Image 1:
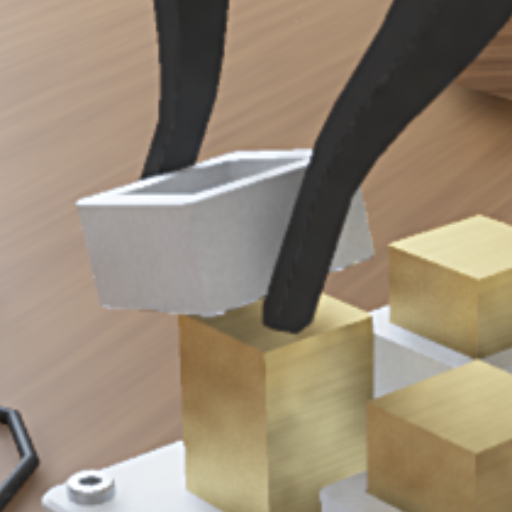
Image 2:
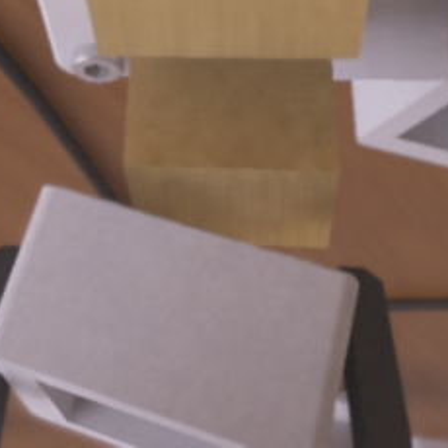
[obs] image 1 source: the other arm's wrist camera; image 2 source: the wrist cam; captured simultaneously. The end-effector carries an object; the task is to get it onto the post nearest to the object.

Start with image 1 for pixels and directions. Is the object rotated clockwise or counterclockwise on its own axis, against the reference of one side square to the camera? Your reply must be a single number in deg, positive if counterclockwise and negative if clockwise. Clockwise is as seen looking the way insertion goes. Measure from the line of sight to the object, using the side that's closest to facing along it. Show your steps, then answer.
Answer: Across its leading end, its midline runs from [152, 312] to [315, 253]
Square to the camera, that would run from [135, 304] to [337, 260]
So it's rolled about 34° counterclockwise
Answer: 34

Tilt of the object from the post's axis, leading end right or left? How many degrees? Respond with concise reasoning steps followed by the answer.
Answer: Leading end at [236, 282]
10 mm back along its center line: [219, 205]
If it were straight, that would be at [234, 207]
The difference has a component of 14.7 px left
At about 7.98 px/mm, that's 14.7 / 7.98 = 1.8 mm
Its tail end leans asin(1.8 / 10) = 10° that way, so its leading end points right
Answer: Right, 10°

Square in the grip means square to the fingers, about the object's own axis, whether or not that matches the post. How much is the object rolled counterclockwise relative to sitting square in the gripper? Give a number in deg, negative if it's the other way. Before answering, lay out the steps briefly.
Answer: Across its leading end, its midline runs from [152, 312] to [315, 253]
Square in the fingers, that would run from [149, 311] to [319, 254]
So it's rolled about 4° counterclockwise
Answer: 4

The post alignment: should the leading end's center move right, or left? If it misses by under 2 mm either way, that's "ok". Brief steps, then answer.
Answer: Leading end at [236, 282], post at [275, 313]
Gap along the axis ≈ 4.5 mm
Pushed straight on, it lands at [237, 315]
Its miss has a component of 38.0 px left
Scale that way ≈ 7.85 px/mm
Offset = 38.0 / 7.85 = 4.8 mm
Answer: Right

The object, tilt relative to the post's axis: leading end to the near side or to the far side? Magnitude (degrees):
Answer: Near side, 10°

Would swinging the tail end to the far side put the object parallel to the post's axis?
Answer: No

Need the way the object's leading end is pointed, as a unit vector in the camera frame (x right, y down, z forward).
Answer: [0.21, 0.96, 0.16]

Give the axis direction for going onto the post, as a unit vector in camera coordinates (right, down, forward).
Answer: [0.03, 0.94, 0.34]

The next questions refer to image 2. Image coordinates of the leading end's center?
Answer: [200, 273]

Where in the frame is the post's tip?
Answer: [231, 208]

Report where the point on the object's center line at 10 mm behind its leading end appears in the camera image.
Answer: [168, 390]

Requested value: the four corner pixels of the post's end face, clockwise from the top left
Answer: [123, 165], [340, 171], [327, 247], [140, 240]

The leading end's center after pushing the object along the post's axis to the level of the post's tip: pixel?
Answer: [201, 224]
